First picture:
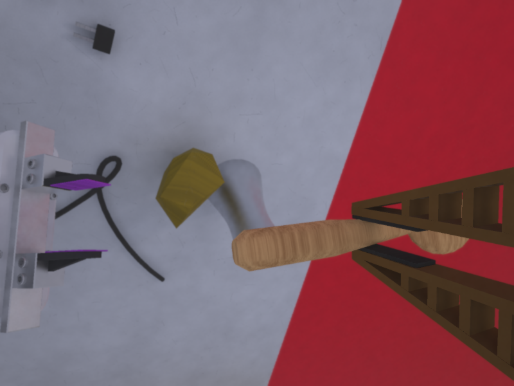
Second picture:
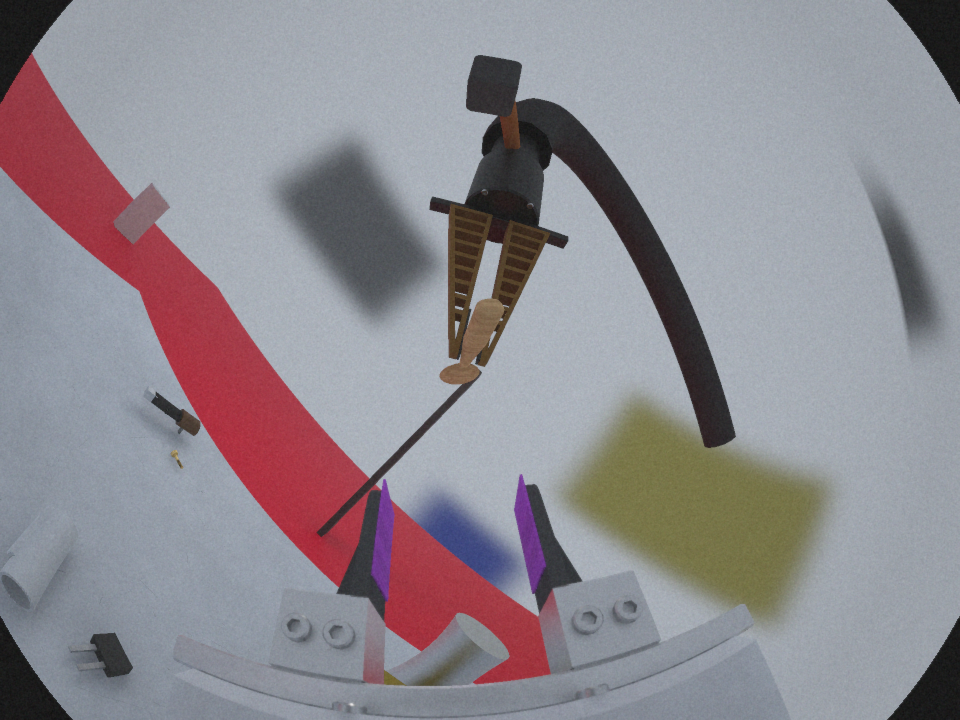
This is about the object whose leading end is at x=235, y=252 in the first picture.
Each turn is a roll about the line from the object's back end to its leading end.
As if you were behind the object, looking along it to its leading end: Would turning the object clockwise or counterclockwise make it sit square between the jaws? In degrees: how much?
Counterclockwise, 15 degrees

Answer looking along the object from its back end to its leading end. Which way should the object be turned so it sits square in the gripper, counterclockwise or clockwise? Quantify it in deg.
Counterclockwise, 15 degrees

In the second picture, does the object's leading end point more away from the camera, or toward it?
Toward

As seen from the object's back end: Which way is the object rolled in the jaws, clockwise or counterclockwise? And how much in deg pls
Clockwise, 15 degrees
